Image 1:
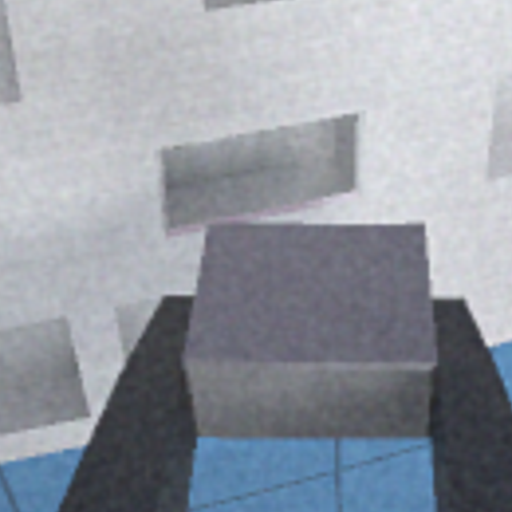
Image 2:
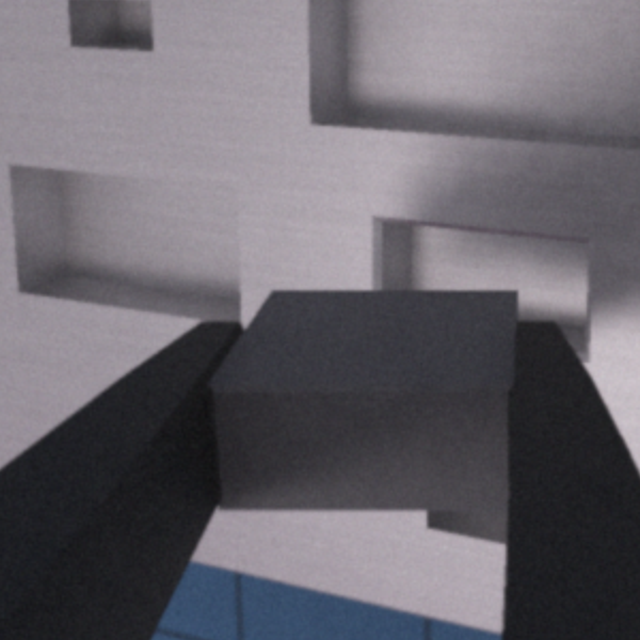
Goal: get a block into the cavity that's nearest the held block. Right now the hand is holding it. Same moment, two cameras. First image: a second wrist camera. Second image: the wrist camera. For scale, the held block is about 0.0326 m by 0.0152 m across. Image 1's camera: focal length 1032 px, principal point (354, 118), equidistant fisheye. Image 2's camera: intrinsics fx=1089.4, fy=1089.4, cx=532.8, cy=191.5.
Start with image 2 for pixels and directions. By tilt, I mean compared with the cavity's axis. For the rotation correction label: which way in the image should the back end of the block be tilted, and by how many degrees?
Left, 19.8°
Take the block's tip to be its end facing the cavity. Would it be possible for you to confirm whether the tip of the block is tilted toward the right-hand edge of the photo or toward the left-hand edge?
It is tilted toward the left-hand edge.
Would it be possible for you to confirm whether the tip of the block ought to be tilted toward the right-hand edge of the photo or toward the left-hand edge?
It ought to be tilted toward the right-hand edge.
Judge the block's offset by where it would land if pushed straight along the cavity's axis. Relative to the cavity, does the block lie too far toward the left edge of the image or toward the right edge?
It lies too far toward the left edge.
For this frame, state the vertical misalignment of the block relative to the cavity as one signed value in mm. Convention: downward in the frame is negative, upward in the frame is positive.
-1.2 mm
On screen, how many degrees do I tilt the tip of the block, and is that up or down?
3.8°, down
